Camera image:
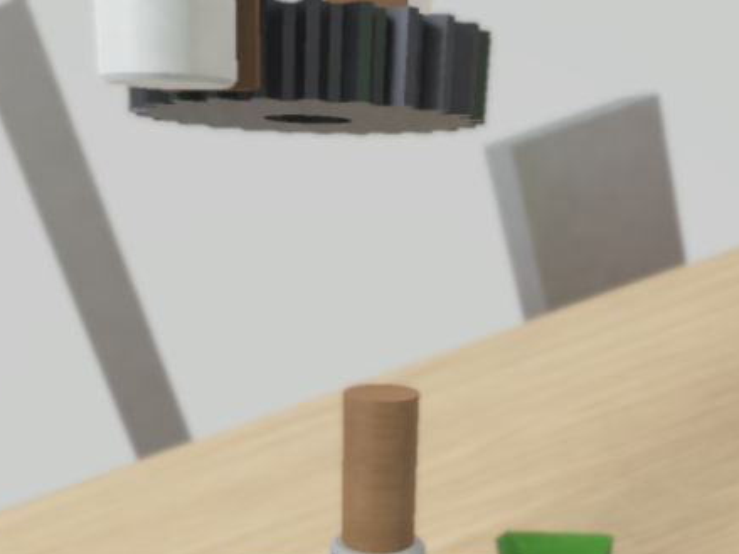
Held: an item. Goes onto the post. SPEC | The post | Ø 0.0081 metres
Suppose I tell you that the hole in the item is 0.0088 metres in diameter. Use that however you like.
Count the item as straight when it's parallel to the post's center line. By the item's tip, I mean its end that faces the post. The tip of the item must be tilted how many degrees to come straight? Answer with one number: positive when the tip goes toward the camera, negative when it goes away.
-5°

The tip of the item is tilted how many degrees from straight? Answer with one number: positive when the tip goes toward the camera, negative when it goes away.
+5°

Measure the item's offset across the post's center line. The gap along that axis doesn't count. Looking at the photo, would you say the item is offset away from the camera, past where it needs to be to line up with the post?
Yes

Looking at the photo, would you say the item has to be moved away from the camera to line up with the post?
No

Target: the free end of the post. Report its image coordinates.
(381, 392)

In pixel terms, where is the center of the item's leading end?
(307, 119)

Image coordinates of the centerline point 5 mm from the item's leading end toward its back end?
(308, 62)

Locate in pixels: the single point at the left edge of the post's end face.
(342, 392)

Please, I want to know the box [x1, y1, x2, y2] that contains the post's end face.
[342, 383, 419, 401]

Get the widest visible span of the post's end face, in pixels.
77 px

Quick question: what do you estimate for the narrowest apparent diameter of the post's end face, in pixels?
18 px

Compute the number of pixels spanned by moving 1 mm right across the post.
9.5

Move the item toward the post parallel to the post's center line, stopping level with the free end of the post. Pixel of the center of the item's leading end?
(309, 385)

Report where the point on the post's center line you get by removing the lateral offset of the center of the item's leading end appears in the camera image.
(387, 119)
